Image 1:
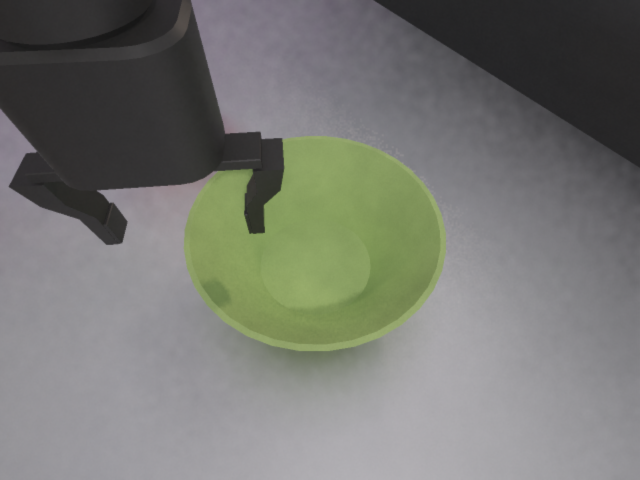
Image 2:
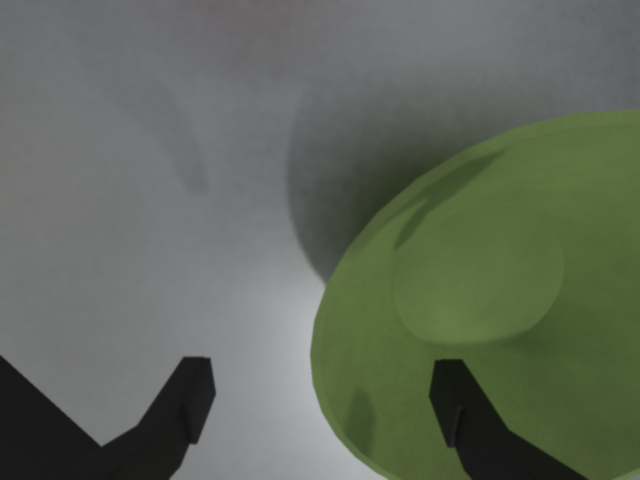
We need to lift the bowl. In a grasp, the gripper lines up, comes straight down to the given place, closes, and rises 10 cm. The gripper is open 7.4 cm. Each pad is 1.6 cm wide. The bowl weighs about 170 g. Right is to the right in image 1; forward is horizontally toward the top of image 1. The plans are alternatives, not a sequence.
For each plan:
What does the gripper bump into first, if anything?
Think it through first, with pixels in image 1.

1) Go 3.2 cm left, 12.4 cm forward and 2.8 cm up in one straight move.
Path of the gripper's tip: (188, 227) to (168, 68)
Height above the table: 6.3 cm to 9.1 cm
Nothing is in the way.
Answer: Nothing

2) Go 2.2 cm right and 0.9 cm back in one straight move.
Path of the gripper's tip: (188, 227) to (221, 241)
Height above the table: 6.3 cm to 6.3 cm
Nothing is in the way.
Answer: Nothing
